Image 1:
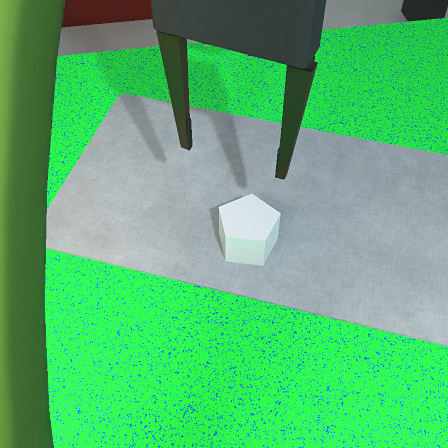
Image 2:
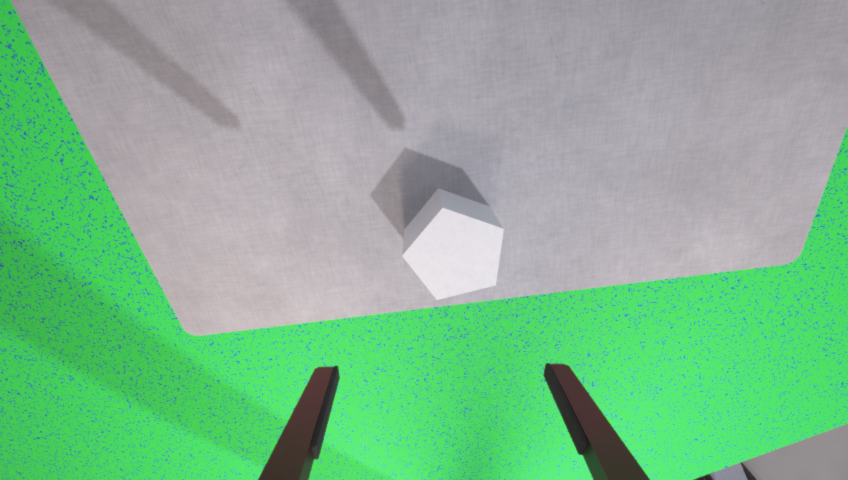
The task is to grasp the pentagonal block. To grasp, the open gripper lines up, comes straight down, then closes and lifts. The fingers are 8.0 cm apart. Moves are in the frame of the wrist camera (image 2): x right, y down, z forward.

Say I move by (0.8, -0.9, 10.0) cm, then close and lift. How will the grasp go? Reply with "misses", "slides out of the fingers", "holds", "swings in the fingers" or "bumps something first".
misses

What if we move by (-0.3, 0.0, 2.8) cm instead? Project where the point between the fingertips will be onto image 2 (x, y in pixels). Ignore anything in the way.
(432, 347)

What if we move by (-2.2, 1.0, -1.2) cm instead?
(381, 410)

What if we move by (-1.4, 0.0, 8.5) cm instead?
(413, 319)

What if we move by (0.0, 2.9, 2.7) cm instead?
(438, 409)
